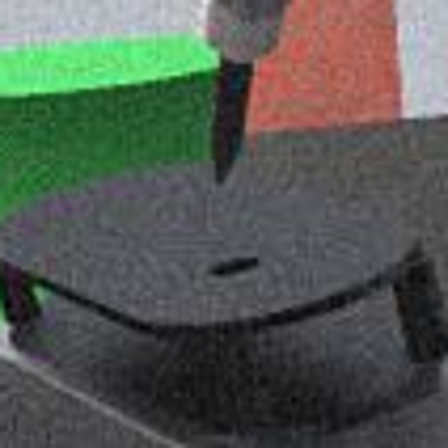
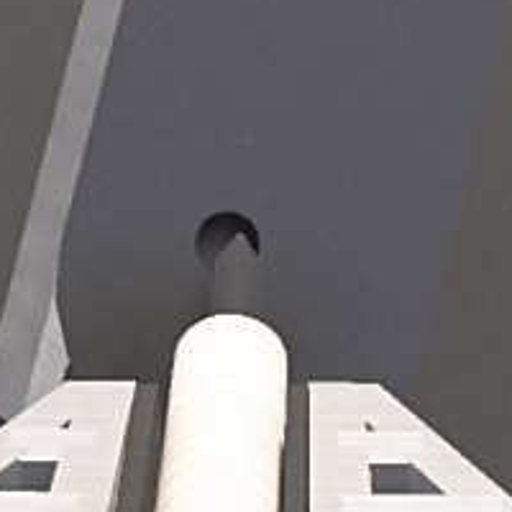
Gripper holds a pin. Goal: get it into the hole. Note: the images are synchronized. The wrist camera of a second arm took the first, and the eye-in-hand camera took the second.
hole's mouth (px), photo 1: (234, 266)
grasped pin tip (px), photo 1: (219, 183)
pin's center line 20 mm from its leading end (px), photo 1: (239, 36)
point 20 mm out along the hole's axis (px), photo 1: (188, 90)
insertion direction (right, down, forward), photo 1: [0.21, 0.88, 0.44]
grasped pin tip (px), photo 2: (240, 236)
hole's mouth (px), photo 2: (227, 243)
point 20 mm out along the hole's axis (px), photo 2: (236, 216)
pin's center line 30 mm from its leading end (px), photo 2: (225, 440)
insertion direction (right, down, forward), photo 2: [-0.09, 0.05, 0.99]
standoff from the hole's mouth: 9 mm
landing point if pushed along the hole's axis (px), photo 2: (235, 247)
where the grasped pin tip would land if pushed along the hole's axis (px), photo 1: (240, 264)
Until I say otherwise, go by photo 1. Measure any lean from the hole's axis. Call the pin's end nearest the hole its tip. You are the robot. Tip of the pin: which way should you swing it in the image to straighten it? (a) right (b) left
a
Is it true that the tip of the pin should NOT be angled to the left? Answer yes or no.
yes
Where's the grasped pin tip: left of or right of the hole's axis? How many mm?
right, 1 mm
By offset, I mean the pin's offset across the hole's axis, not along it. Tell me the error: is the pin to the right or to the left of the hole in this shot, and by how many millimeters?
To the right, 1 millimeter
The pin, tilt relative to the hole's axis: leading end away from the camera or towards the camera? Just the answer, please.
away
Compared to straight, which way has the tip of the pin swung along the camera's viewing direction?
Away from the camera
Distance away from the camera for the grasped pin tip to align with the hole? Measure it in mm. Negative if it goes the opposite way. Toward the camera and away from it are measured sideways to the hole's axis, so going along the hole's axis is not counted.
0
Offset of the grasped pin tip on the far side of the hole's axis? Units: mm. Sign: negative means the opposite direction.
0
